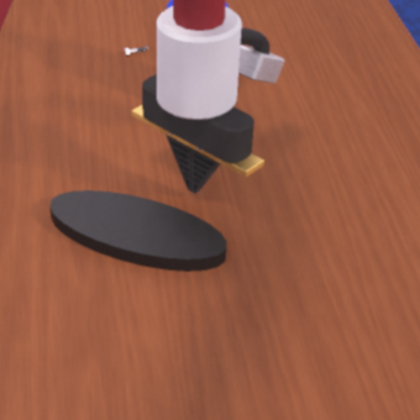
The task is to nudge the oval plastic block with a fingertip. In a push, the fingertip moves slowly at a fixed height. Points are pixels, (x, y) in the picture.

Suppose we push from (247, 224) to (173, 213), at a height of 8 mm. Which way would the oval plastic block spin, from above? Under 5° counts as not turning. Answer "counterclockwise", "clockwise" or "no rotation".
no rotation
